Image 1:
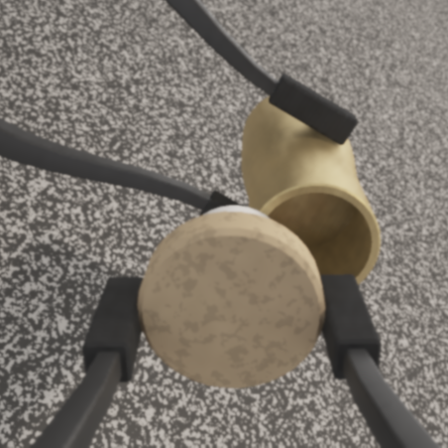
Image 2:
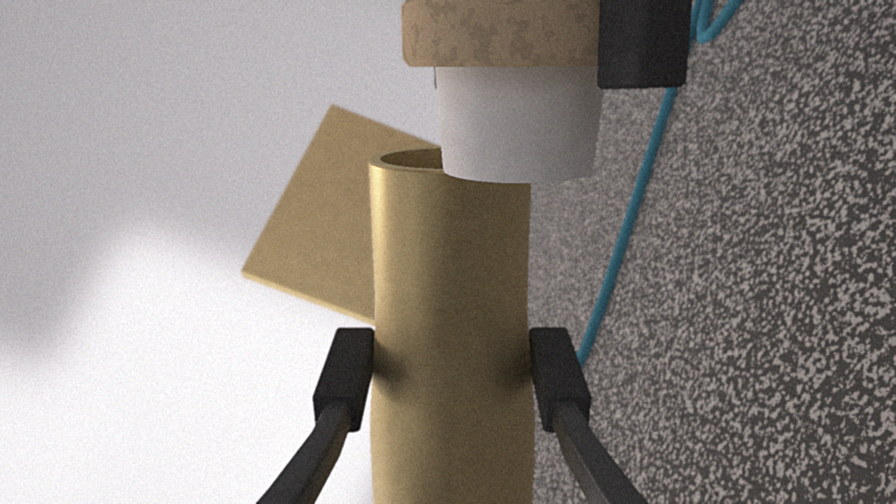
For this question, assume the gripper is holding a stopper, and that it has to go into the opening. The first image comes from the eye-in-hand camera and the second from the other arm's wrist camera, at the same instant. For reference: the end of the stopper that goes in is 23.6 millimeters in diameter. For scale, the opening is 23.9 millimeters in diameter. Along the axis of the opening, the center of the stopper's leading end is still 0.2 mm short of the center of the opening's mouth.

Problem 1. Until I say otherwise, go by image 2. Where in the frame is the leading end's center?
[517, 169]

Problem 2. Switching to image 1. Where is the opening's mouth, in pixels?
[314, 245]

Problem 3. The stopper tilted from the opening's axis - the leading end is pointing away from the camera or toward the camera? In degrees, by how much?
0 degrees

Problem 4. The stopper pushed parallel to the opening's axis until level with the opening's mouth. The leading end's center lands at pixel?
[234, 253]

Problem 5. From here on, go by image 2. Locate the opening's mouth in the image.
[450, 157]

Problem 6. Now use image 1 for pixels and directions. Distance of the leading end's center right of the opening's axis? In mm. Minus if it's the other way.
-17

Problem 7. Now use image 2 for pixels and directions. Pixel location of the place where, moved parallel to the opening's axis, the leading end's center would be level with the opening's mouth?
[517, 170]

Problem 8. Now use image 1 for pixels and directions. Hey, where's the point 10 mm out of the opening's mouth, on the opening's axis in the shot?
[319, 268]

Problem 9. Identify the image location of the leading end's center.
[234, 253]

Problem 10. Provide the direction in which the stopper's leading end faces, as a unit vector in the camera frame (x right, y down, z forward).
[0.03, -0.38, 0.92]
